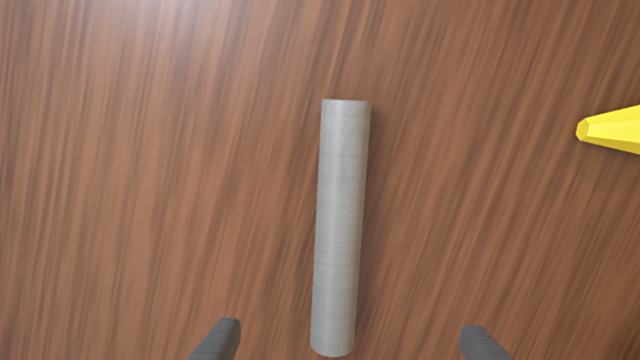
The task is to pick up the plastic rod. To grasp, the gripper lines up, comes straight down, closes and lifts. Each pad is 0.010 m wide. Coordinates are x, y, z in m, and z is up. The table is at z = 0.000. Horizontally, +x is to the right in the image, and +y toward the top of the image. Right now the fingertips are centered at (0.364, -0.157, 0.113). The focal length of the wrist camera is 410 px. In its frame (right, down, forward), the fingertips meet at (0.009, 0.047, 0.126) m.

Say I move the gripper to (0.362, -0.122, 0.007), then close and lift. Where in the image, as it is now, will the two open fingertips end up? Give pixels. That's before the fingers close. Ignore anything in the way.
(276, 162) and (400, 164)

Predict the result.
It's held firmly, and lifts cleanly.

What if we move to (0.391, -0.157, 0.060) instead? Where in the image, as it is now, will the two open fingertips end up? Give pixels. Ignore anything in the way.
(329, 262) and (484, 266)

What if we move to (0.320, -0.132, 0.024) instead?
(190, 186) and (321, 189)

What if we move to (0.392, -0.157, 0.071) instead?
(331, 273) and (498, 277)
